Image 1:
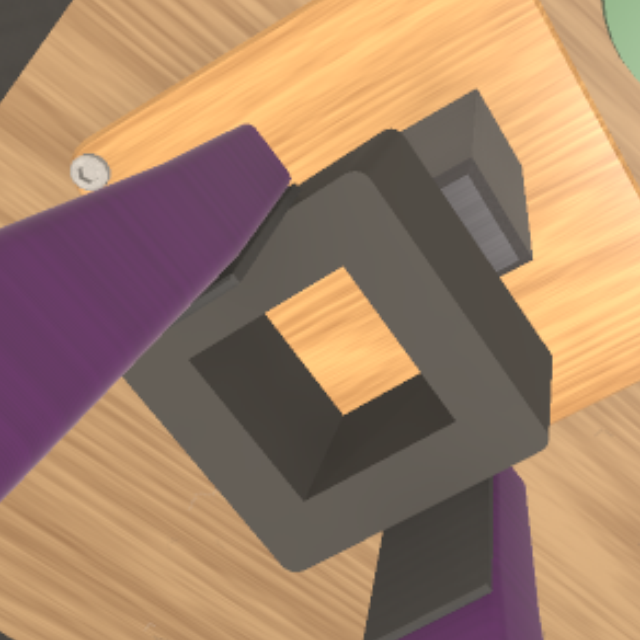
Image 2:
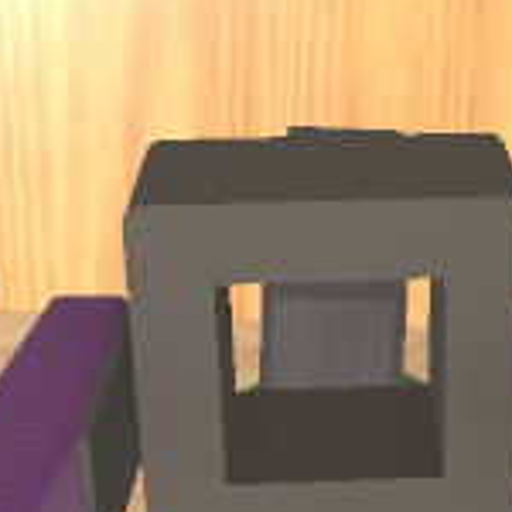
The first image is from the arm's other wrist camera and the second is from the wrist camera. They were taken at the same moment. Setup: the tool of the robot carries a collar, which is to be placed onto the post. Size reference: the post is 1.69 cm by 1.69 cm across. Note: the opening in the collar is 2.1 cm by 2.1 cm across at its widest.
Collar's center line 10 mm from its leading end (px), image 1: (342, 352)
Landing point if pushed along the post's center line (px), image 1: (370, 285)
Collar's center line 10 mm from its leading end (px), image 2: (331, 341)
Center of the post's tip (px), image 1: (449, 242)
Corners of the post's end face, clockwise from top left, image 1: (377, 224), (467, 174), (519, 259), (431, 306)
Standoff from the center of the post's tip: 10 mm
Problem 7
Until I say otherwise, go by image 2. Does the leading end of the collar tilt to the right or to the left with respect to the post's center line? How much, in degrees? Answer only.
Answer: 3° left
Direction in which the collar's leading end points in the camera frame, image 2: [-0.07, -0.37, 0.93]
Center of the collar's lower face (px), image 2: (330, 299)
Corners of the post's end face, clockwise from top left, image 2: (272, 297), (395, 302), (389, 406), (271, 401)
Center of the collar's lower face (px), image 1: (360, 316)
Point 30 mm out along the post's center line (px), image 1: (436, 341)
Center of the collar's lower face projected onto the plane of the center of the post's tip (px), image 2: (334, 256)
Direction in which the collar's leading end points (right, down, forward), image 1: [0.07, -0.35, 0.93]
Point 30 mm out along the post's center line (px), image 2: (320, 511)
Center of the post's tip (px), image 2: (332, 353)
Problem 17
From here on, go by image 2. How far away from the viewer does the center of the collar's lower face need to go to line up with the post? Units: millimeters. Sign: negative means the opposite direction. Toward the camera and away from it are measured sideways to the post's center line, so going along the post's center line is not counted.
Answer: 13
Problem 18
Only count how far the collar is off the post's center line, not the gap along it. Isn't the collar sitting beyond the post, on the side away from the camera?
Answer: No
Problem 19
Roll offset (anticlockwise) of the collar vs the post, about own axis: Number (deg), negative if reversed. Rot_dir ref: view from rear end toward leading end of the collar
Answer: 3
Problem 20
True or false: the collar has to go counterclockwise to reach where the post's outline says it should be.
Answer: False.
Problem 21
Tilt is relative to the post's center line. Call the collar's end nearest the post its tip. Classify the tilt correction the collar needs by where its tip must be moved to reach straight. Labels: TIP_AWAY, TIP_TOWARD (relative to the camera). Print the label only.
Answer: TIP_TOWARD
